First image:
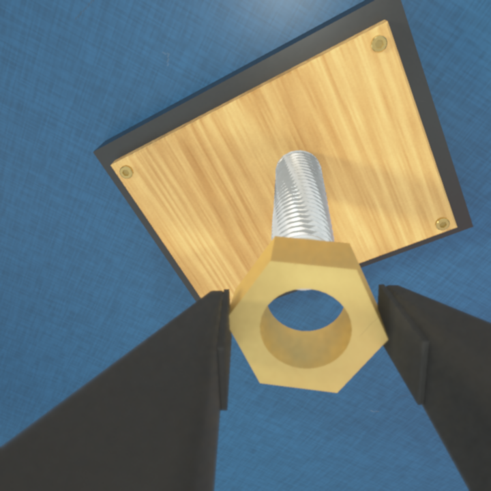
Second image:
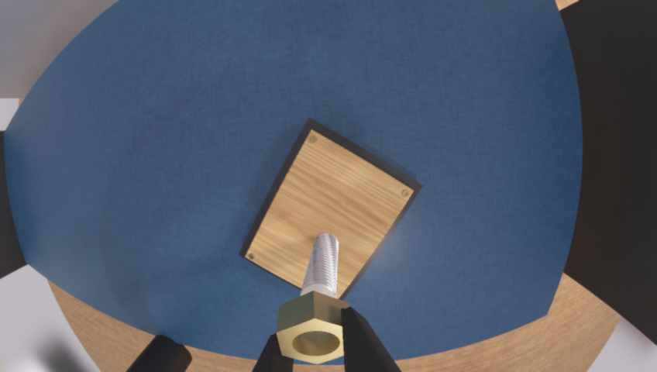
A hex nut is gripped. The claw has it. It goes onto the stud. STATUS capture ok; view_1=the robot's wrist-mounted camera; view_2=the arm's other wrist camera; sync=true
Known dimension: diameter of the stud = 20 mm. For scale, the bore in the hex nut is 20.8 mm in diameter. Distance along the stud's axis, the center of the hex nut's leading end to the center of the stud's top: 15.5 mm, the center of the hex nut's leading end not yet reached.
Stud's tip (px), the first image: (303, 264)
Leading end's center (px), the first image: (305, 296)
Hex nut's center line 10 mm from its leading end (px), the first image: (305, 315)
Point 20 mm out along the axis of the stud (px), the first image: (305, 307)
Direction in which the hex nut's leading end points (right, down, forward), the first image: [0.12, -0.35, 0.93]
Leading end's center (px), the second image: (314, 316)
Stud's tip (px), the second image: (317, 298)
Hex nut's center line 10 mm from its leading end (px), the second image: (315, 332)
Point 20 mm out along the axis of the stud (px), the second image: (313, 322)
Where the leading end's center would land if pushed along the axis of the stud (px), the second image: (317, 298)
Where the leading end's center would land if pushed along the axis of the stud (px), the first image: (303, 264)
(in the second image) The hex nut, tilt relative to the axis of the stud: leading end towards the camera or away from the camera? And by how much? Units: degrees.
6 deg towards
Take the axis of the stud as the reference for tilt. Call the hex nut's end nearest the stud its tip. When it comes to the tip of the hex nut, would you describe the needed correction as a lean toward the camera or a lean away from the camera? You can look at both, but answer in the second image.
Away
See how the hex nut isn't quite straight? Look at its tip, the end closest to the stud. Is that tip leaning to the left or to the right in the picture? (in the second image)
Left
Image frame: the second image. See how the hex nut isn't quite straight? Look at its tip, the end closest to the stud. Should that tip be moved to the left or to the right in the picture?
Right
